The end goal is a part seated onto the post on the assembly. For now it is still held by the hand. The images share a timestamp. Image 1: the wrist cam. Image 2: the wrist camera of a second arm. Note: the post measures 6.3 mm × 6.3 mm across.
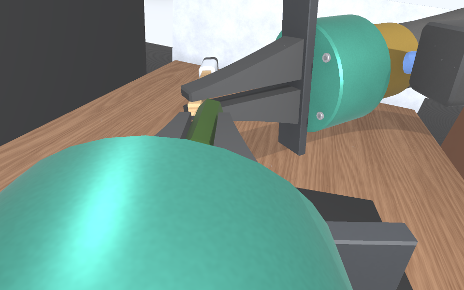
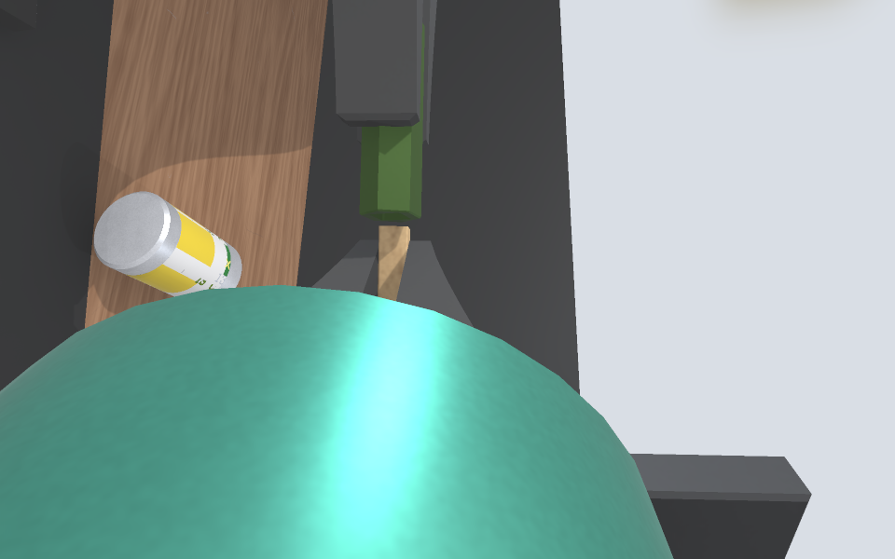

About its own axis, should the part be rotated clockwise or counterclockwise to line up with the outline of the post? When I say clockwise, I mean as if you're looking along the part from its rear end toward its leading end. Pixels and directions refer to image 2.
Counterclockwise
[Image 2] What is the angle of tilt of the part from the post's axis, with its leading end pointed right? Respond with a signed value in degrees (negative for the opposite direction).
-0.1
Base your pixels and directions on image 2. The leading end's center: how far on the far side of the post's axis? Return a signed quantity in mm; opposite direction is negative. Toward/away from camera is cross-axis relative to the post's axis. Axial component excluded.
-8
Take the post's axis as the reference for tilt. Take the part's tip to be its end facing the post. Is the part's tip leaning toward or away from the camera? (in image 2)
It's leaning toward the camera.
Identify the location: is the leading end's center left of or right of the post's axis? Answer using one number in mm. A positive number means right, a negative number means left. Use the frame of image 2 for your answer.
-1
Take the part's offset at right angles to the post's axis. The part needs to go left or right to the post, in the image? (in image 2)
Right
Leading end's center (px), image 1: (211, 109)
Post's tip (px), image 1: (194, 109)
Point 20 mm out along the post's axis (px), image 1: (188, 126)
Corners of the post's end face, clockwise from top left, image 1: (187, 104), (200, 103), (201, 115), (189, 115)
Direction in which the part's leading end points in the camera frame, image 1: [0.06, -0.48, 0.87]
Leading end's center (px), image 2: (390, 216)
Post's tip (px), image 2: (395, 228)
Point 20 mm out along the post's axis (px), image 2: (396, 139)
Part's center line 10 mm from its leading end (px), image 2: (391, 169)
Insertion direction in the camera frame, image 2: [-0.02, 1.00, -0.04]
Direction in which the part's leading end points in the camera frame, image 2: [-0.02, 1.00, -0.08]
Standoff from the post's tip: 1 mm
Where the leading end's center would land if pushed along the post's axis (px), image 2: (390, 222)
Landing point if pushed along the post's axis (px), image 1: (211, 109)
